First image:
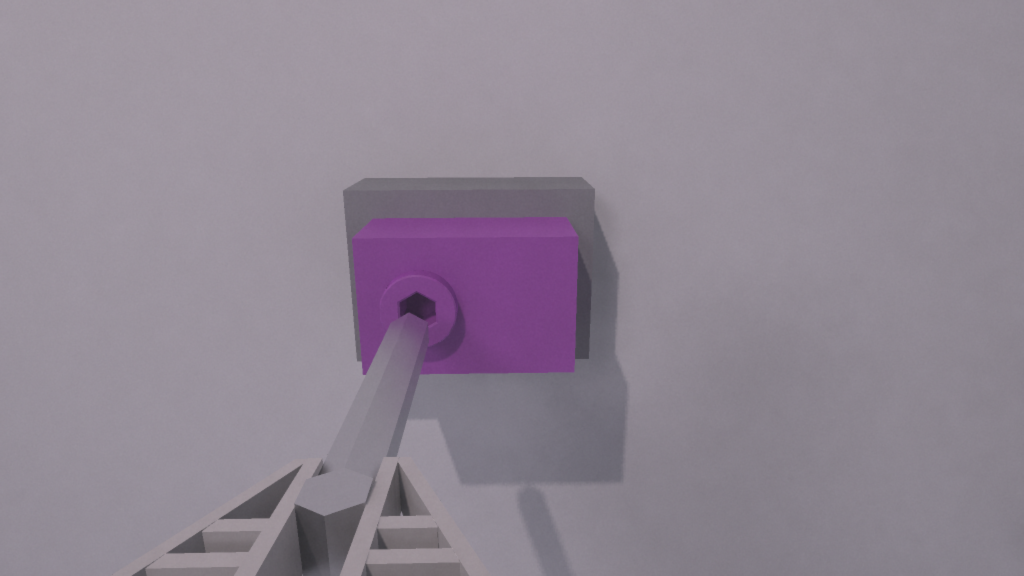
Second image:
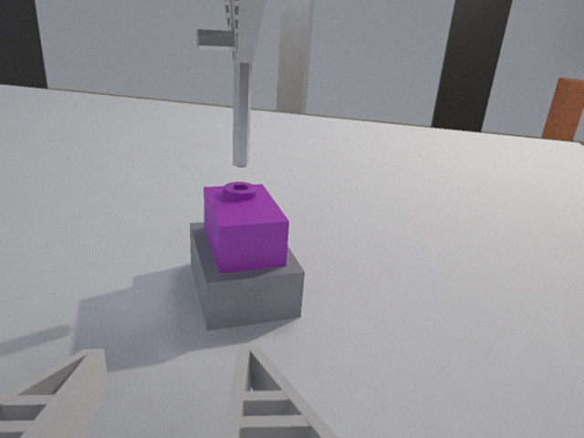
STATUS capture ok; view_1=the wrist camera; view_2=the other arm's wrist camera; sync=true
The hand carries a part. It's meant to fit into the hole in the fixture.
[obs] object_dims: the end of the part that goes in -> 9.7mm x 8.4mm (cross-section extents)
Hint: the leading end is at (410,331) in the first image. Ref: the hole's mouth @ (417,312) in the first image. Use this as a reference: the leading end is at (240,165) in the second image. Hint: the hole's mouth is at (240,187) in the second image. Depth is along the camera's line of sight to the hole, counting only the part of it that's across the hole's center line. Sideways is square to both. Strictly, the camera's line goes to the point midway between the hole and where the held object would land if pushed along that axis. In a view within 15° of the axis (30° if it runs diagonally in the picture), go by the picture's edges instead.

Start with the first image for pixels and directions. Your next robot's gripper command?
It's lined up and straight, so slide it straight in.
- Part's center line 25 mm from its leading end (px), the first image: (392,378)
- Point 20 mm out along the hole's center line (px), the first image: (406,342)
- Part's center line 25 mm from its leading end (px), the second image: (241,122)
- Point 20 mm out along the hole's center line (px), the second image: (240,154)
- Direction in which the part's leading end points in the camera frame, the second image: [-0.07, 0.91, 0.42]
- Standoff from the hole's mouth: 13.4 mm
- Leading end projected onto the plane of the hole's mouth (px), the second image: (240,187)
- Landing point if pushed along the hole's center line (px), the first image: (417,312)
